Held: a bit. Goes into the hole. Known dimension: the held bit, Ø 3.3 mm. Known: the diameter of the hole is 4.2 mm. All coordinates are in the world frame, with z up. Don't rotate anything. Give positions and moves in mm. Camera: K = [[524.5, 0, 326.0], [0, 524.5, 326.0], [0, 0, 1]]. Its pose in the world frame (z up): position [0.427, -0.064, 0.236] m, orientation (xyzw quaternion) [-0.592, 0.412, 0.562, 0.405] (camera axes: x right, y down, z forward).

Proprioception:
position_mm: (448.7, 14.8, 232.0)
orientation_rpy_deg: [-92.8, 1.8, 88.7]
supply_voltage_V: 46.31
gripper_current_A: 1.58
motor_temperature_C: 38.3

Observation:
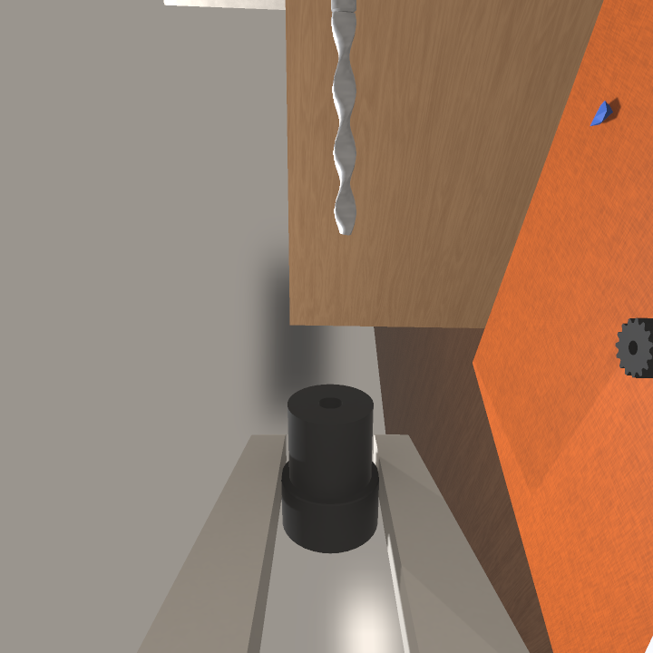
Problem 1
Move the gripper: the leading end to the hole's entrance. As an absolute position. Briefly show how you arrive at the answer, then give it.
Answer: Now at (448.7, 14.8, 232.0)
Move by (-29.6, 1.5, 1.3)
x: 448.7 - 29.6 = 419.1
y: 14.8 + 1.5 = 16.3
z: 232.0 + 1.3 = 233.3
Final answer: (419.1, 16.3, 233.3)
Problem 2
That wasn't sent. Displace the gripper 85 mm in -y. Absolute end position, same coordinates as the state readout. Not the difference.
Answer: (448.7, -70.2, 232.0)
